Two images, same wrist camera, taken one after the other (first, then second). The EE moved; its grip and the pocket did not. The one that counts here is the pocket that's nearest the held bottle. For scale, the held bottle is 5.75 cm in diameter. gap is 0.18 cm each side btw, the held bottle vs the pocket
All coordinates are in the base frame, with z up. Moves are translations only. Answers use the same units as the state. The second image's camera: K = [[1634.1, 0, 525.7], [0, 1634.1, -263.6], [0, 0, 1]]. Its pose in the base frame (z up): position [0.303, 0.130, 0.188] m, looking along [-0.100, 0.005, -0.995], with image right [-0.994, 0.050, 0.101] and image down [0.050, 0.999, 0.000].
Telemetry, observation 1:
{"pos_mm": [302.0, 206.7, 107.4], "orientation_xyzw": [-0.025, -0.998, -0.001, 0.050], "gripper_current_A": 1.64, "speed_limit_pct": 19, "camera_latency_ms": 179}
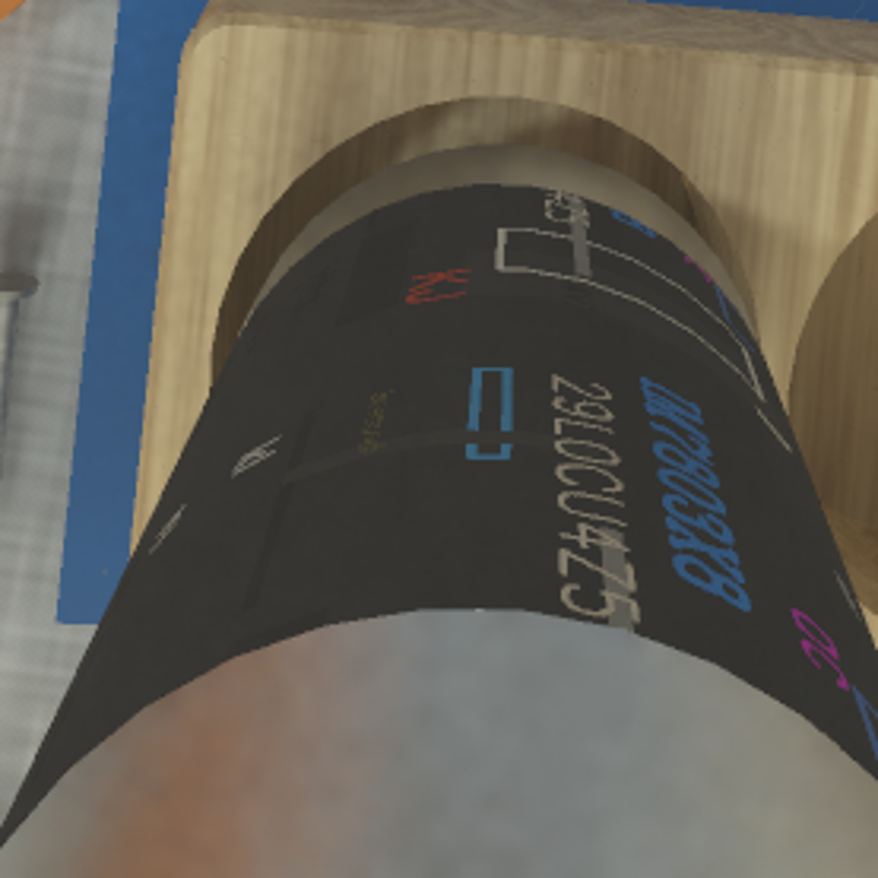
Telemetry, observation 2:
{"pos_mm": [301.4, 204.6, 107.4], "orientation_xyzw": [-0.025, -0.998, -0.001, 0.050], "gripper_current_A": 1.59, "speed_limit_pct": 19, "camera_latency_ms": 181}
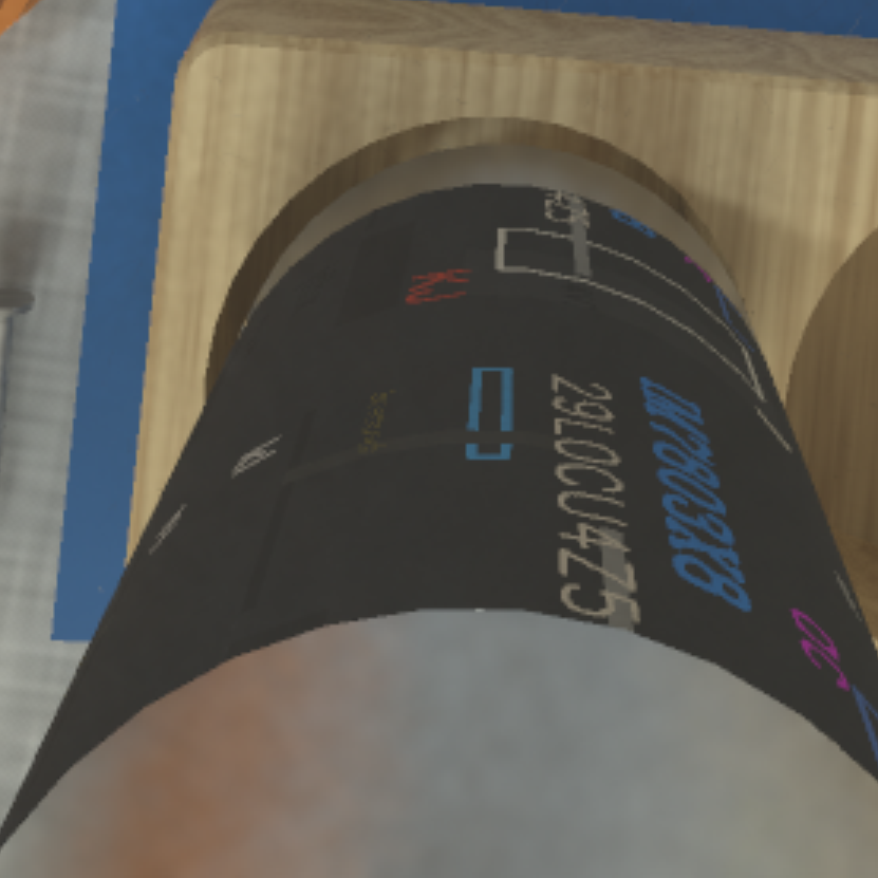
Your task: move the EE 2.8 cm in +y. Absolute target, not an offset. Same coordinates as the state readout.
[301.4, 232.6, 107.4]
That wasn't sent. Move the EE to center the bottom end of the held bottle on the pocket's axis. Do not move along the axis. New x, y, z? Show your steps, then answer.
Now at [301.4, 204.6, 107.4]
Move by [1.3, -0.1, 0.0]
x: 301.4 + 1.3 = 302.7
y: 204.6 - 0.1 = 204.5
z: 107.4 + 0.0 = 107.4
Final answer: [302.7, 204.5, 107.4]
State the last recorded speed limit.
19%
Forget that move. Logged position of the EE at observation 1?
[302.0, 206.7, 107.4]
